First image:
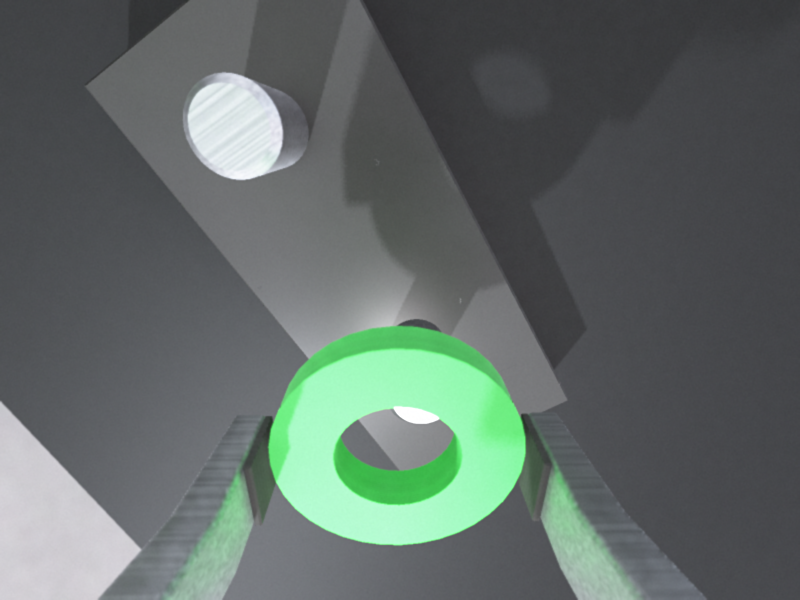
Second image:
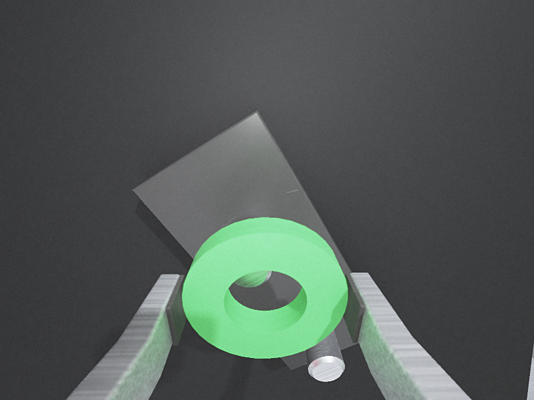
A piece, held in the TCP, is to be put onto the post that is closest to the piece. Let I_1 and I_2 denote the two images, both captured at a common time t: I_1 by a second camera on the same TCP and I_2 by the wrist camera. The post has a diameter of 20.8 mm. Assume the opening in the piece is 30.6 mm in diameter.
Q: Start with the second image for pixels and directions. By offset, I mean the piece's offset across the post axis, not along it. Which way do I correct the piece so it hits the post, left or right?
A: left
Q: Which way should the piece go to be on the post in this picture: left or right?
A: left
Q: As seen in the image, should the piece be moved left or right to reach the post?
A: Left
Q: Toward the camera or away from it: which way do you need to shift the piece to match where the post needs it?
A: Away
